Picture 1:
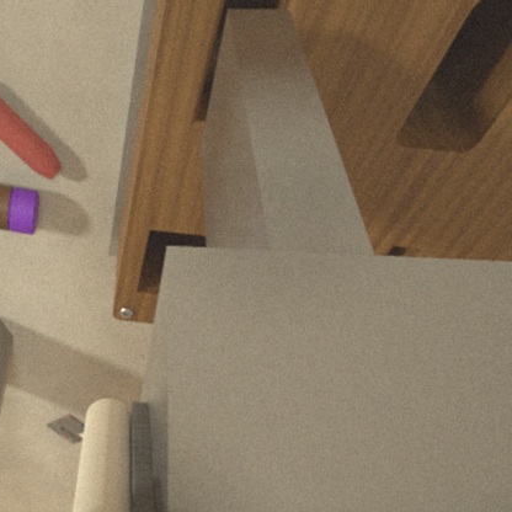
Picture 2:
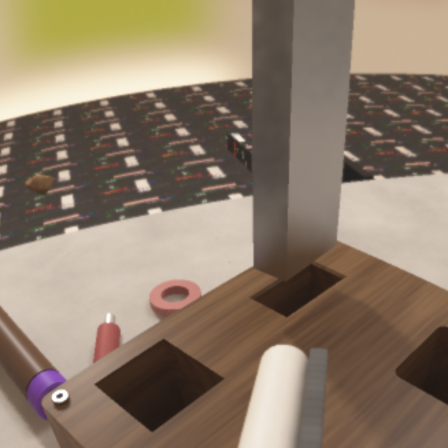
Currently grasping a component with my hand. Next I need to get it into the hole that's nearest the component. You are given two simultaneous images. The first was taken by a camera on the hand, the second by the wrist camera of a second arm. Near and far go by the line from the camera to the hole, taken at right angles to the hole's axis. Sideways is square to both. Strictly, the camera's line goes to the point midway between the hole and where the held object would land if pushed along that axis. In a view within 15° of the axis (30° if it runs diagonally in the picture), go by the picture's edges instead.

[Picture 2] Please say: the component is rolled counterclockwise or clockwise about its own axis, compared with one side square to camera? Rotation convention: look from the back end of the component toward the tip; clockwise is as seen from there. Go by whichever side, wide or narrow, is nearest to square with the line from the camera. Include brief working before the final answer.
Across its tip, its midline runs from x=280, y=250 to x=312, y=262
Square to the camera, that would run from x=277, y=255 to x=315, y=257
So it's rolled about 34° clockwise
Answer: Clockwise

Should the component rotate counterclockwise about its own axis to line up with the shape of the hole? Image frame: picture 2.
No

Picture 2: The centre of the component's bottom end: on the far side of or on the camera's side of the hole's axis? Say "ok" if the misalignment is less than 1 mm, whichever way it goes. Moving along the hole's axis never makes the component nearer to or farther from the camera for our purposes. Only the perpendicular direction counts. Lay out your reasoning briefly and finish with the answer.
Picture 2: tip at x=296, y=256, hole at x=299, y=286
Picture 1: tip at x=239, y=87, hole at x=241, y=58
Let g be the gap along the axis, d the offset away from picture 2's camera, and s the offset to the right in picture 2
s ≈ -1.7 mm
In picture 2 it looks 10.4 mm out along the axis: 0.83 g + 0.56 d = 10.4
In picture 1 it looks 5.5 mm out along the axis: 0.37 g - 0.92 d - 0.12 s = 5.5
Solving: g = 12.9 mm, d = -0.6 mm
Answer: ok

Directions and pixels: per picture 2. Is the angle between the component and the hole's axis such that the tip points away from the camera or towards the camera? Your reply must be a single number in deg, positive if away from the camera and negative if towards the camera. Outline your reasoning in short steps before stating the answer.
Tip at x=296, y=256
50 mm back along its center line: x=302, y=115
If it were straight, that would be at x=302, y=115
The difference has a component of 0.0 px away from the camera
At about 0.9 px/mm, that's 0.0 / 0.9 = 0.0 mm
Its back end leans asin(0.0 / 50) = 0° that way
Answer: 0

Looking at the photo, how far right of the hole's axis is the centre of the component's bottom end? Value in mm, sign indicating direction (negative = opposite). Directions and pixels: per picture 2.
-1.7

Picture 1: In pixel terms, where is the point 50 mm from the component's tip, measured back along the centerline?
x=260, y=207

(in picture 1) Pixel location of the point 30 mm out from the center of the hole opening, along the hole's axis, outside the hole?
x=252, y=115

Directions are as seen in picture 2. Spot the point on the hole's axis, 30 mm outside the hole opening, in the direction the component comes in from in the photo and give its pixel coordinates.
x=303, y=211

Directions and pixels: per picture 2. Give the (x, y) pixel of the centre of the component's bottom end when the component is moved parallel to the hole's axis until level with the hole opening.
x=295, y=287

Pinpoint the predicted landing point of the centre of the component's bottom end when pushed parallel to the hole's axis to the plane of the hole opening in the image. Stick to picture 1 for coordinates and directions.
x=235, y=64

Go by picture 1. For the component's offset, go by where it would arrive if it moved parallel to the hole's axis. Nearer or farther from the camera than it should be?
farther

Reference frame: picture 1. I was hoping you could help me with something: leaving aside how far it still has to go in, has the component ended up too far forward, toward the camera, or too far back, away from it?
back
